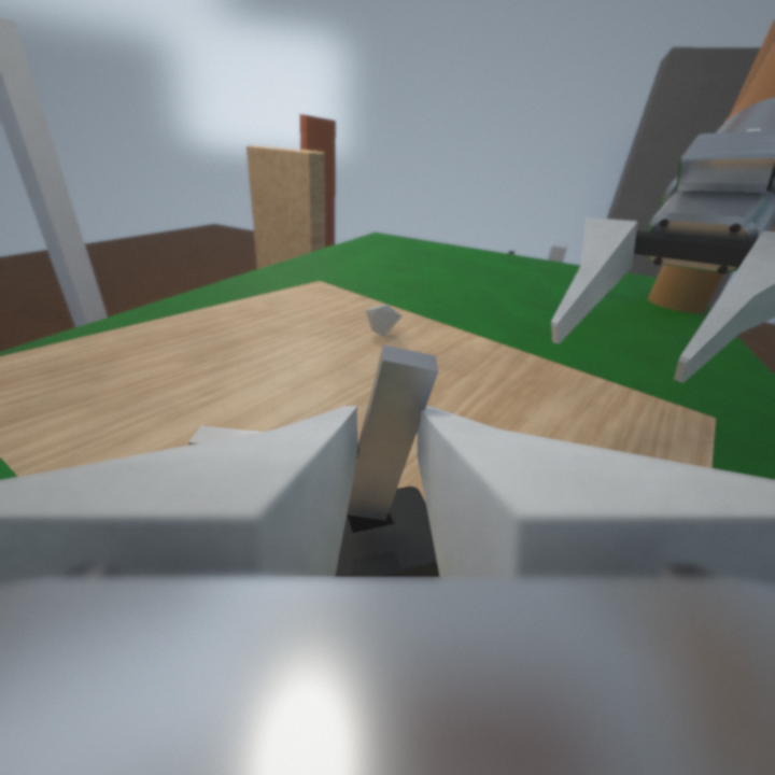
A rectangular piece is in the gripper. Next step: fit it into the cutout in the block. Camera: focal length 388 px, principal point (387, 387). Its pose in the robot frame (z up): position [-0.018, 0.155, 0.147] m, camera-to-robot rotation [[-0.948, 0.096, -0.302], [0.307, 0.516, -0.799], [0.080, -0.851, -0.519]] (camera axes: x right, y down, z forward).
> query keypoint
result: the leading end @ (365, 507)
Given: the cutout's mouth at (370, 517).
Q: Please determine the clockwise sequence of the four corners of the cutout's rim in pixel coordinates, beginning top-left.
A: (347, 512), (386, 504), (393, 522), (353, 531)
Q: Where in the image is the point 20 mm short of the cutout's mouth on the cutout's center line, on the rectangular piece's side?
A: (374, 477)
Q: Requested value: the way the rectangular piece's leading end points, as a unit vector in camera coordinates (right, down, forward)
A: [-0.22, 0.81, 0.55]
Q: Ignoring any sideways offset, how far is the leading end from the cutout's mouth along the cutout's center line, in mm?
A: 9.2 mm
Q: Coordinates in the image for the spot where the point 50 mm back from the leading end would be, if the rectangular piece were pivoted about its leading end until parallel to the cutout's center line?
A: (374, 381)
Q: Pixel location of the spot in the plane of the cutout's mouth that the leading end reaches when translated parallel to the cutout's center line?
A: (363, 525)
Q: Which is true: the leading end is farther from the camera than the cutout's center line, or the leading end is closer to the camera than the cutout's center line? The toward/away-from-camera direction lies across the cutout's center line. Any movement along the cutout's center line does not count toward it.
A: Closer
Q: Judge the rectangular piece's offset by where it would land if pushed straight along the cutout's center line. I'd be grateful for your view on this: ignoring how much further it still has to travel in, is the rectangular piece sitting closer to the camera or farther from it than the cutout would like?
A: closer
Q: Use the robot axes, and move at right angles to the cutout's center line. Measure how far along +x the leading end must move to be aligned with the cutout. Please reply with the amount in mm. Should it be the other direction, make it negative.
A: -3.3
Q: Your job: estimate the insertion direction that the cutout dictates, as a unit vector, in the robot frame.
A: [0.00, 0.00, -1.00]
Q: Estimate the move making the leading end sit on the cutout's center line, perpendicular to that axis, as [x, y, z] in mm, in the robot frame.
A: [-3.3, -2.8, 0.0]
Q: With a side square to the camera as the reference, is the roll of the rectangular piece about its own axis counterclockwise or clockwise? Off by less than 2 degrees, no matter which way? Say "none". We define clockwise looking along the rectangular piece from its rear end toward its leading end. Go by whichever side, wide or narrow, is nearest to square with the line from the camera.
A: Counterclockwise
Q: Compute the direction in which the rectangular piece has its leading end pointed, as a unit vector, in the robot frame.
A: [0.12, -0.09, -0.99]
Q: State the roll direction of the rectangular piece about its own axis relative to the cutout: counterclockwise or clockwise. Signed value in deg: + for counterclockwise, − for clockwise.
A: -18
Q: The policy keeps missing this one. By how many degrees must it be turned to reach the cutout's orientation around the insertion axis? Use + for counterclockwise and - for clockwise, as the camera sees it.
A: 18°
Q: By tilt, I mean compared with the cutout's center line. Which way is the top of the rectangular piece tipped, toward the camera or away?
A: toward
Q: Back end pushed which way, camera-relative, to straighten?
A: Away from the camera.
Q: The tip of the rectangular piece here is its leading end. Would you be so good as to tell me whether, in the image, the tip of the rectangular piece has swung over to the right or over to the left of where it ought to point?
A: It has swung 8° over to the left.
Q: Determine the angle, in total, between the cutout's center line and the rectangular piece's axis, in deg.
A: 9 degrees
